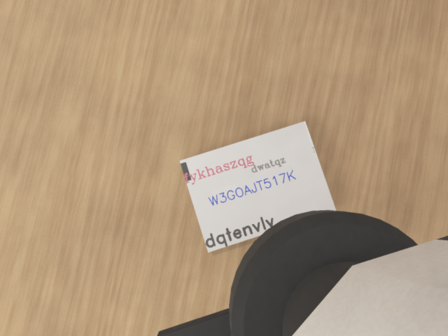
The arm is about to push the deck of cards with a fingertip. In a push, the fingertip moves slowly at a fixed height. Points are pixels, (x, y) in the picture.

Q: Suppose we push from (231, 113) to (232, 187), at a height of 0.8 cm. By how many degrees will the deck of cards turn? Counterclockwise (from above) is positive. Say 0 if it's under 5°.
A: 18
